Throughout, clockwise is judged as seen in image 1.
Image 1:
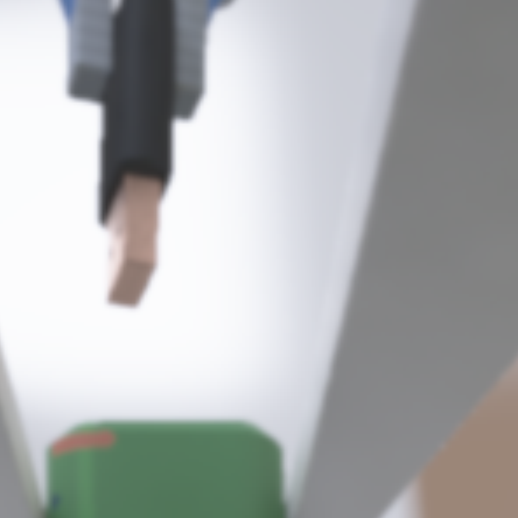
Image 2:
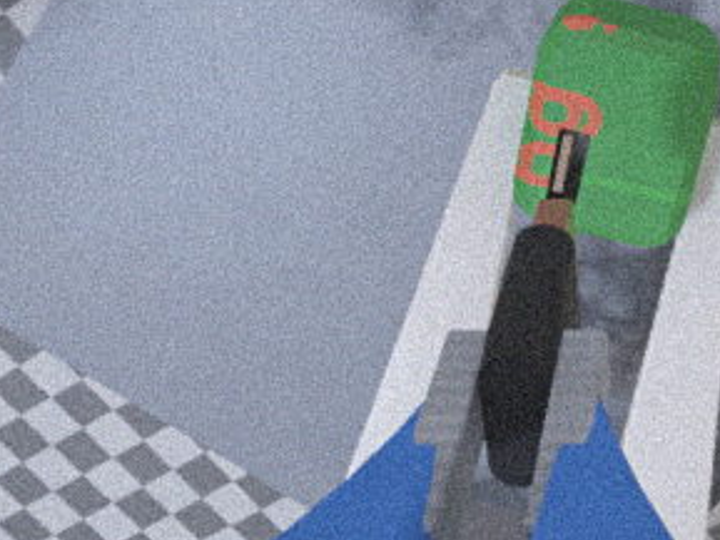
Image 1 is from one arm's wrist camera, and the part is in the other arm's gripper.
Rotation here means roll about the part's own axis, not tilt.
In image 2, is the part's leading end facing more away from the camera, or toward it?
Away

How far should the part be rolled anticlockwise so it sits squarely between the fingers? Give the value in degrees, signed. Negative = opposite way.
0

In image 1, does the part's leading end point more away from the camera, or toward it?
Toward
